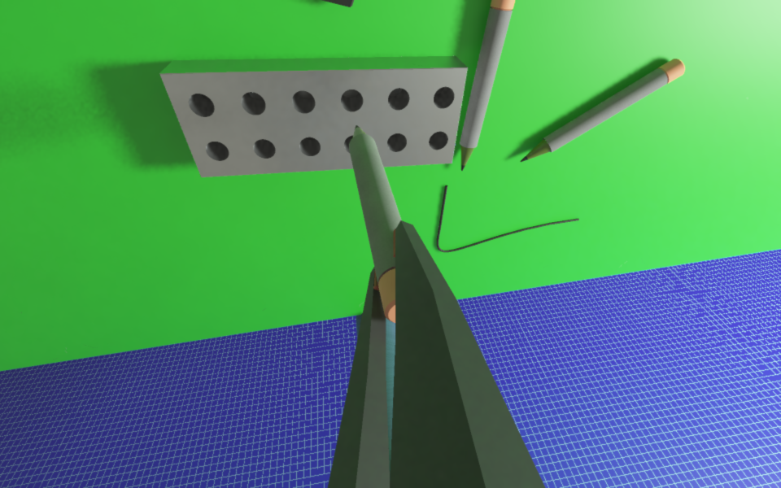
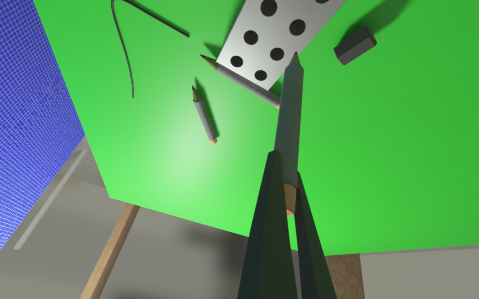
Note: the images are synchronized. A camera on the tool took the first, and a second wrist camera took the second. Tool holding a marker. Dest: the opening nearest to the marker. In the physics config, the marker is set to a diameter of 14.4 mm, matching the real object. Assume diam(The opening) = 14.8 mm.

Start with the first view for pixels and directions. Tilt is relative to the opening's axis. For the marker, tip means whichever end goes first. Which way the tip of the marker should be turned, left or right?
It should be turned to the right.
